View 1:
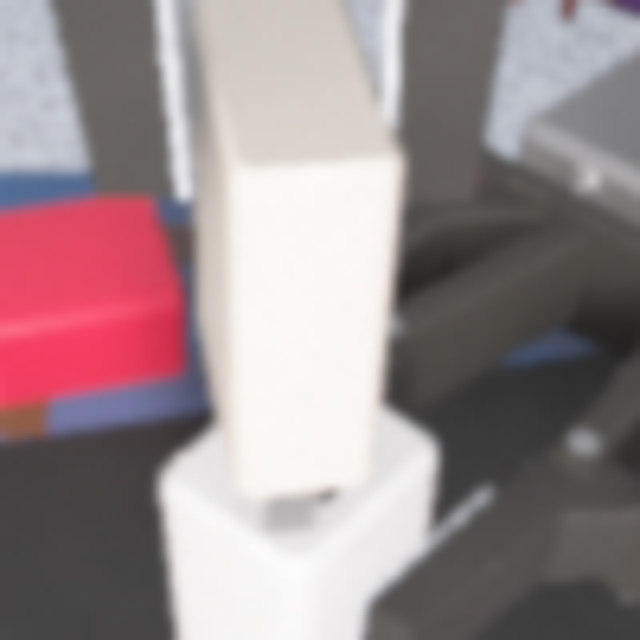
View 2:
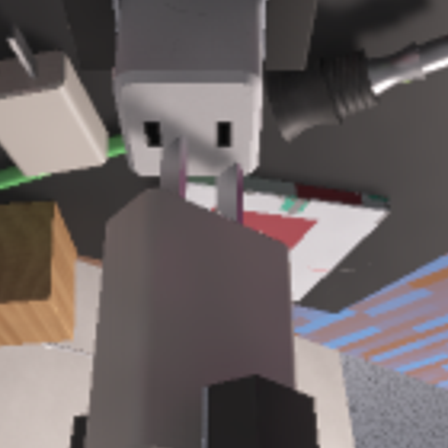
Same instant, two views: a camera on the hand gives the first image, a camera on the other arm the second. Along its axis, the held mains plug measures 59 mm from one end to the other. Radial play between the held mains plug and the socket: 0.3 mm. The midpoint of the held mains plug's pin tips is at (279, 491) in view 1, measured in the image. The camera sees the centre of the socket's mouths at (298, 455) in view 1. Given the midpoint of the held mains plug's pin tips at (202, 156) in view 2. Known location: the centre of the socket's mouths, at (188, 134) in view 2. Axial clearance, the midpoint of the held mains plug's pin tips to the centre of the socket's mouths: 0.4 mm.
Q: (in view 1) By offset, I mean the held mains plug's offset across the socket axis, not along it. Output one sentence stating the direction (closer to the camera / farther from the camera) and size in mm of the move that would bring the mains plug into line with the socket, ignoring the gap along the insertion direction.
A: Move it 6 mm farther from the camera.
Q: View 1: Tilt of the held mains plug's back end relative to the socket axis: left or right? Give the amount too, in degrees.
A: 1° right
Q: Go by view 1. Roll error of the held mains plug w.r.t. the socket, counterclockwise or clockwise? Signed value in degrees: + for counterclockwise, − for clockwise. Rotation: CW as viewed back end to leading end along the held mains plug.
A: -39
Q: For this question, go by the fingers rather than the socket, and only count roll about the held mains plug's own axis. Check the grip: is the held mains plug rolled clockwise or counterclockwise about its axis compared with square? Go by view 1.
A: counterclockwise
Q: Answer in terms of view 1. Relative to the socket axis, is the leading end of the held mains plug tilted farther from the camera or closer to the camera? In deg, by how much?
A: 2° closer
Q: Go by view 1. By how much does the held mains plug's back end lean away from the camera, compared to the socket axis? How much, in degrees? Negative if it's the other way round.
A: 2
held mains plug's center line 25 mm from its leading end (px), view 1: (283, 343)
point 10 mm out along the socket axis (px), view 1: (298, 402)
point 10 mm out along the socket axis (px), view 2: (187, 181)
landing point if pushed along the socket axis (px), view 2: (202, 155)
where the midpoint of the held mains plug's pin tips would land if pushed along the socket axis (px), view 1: (279, 493)
